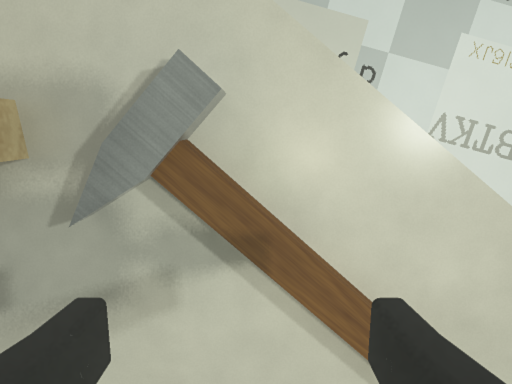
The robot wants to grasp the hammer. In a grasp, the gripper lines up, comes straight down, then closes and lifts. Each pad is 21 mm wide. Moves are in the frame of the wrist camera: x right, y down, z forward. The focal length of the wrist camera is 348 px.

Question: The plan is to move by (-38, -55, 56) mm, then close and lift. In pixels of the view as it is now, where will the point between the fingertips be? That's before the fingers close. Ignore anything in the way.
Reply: (159, 155)

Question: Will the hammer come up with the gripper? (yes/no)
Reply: yes

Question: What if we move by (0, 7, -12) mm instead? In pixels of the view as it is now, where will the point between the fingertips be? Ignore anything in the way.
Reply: (236, 380)

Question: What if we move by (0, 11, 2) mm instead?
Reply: (239, 367)

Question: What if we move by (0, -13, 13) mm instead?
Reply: (241, 275)

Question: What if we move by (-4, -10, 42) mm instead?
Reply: (233, 265)

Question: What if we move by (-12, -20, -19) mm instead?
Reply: (179, 276)
